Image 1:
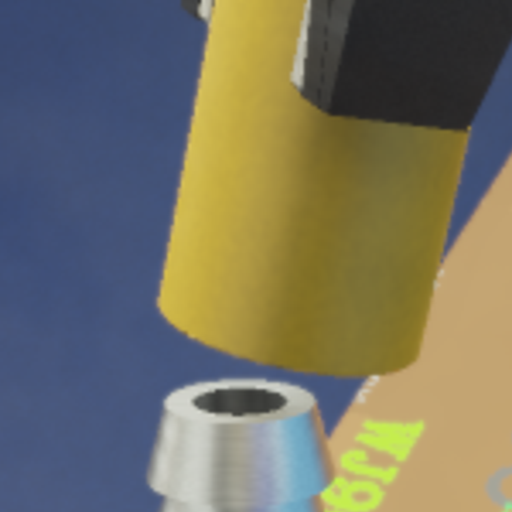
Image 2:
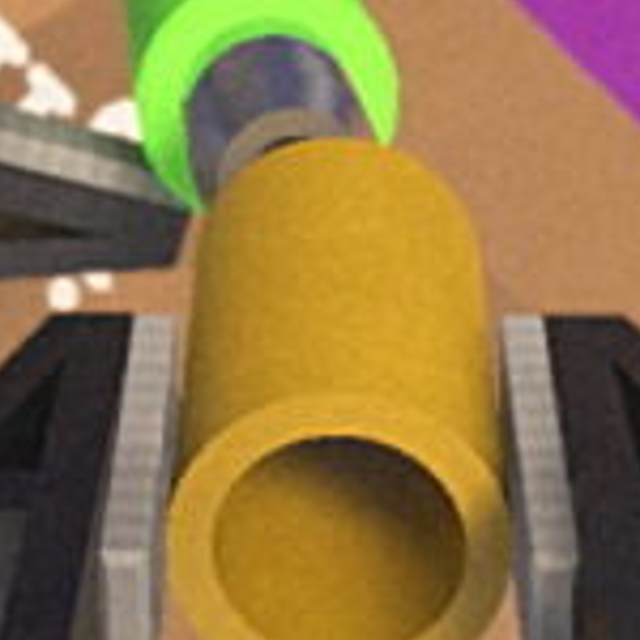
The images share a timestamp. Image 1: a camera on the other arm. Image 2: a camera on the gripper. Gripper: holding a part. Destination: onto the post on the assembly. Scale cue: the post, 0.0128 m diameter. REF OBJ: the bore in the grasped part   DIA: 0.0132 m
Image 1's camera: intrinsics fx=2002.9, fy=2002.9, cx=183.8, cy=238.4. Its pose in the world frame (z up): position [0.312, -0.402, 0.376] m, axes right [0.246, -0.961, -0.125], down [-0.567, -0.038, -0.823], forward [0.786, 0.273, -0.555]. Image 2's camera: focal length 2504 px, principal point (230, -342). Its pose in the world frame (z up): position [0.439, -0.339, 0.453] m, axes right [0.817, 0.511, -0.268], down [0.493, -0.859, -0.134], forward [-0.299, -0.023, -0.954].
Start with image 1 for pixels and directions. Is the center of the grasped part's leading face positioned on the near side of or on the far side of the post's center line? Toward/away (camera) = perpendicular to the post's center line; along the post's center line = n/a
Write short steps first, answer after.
Image 1: leading end at (288, 329), post at (239, 401)
Image 2: leading end at (337, 266), post at (294, 184)
Let g be the gap along the axis, d the offset away from image 1's camera, and s the offset to the right in image 1
s ≈ 3.3 mm
In image 1 it looks 4.8 mm out along the axis: 0.96 g + 0.29 d = 4.8
In image 2 it looks 1.0 mm across the axis (right is positive): 0.82 d - 0.57 s = 1.0
Solving: g = 3.9 mm, d = 3.5 mm
Answer: Far side
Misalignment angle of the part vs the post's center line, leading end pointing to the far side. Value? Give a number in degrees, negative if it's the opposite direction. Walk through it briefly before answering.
If it were straight, the part would be seen about 75° from end-on
It's seen about 73° from end-on
Its back end leans 75 - 73 = 2° to the near side, so its leading end points to the far side
Answer: 2
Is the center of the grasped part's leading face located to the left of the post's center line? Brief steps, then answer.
Leading end at (288, 329), post at (239, 401)
Gap along the axis ≈ 4.0 mm
Pushed straight on, it lands at (288, 385)
Its miss has a component of 49.2 px right
Scale that way ≈ 14.85 px/mm
Offset = 49.2 / 14.85 = 3.3 mm
Answer: No
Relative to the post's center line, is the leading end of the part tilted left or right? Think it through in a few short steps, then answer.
Leading end at (288, 329)
10 mm back along its center line: (317, 188)
If it were straight, that would be at (286, 184)
The difference has a component of 30.4 px right
At about 15.04 px/mm, that's 30.4 / 15.04 = 2.0 mm
Its back end leans asin(2.0 / 10) = 12° that way, so its leading end points left
Answer: Left
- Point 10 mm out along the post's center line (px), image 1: (237, 254)
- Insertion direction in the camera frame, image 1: [0.02, 0.98, 0.21]
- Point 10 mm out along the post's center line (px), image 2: (308, 229)
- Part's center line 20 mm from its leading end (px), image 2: (338, 438)
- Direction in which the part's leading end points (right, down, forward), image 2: [0.04, -0.24, 0.97]
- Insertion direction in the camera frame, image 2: [-0.07, -0.07, 1.00]
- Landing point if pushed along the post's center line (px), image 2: (330, 247)
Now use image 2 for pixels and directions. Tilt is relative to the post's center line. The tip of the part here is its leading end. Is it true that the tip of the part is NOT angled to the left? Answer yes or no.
yes
